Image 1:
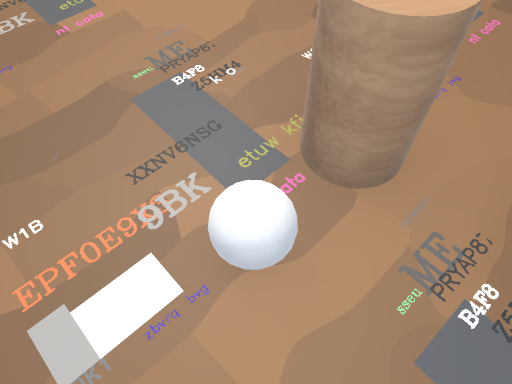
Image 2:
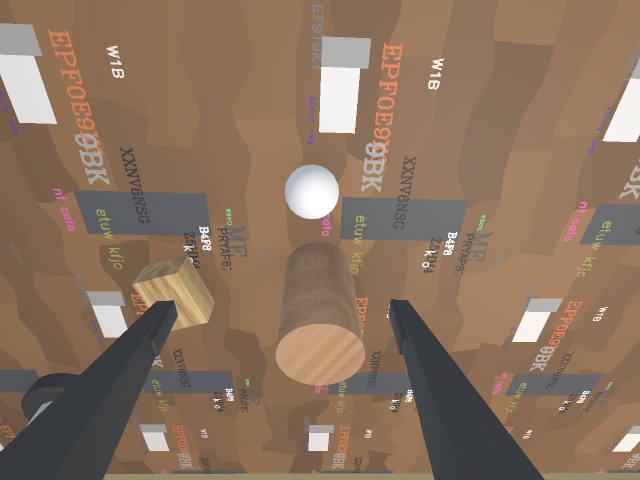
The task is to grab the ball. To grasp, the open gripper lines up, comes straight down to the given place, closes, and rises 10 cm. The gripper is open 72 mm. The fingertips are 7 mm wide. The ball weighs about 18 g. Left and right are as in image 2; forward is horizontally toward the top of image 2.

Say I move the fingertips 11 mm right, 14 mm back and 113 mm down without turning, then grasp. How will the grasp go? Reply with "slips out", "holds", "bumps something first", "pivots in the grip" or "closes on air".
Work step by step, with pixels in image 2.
Open fingertips: (258, 204) and (370, 204)
Their height above the table: 47 mm
Way in: clear.
Between the pads: nothing. They close 8 mm short of it.
Answer: closes on air

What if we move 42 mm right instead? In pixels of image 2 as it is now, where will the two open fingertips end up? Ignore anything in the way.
(300, 305) and (510, 304)

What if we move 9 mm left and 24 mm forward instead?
(127, 246) and (366, 246)

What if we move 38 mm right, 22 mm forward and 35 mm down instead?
(291, 203) and (473, 204)

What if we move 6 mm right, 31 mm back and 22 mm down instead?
(222, 327) and (385, 326)

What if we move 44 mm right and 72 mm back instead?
(309, 429) and (469, 427)

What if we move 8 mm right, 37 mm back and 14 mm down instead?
(225, 349) and (393, 348)
